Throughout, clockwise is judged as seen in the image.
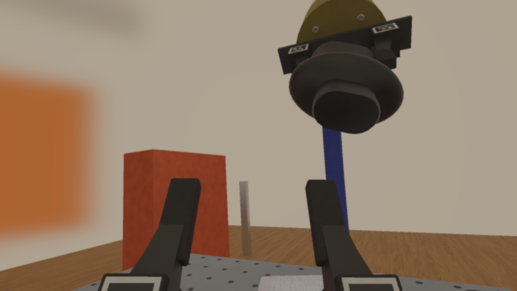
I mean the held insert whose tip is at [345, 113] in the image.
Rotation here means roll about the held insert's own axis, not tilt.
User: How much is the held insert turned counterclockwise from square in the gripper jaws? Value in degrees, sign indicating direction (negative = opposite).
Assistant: -23
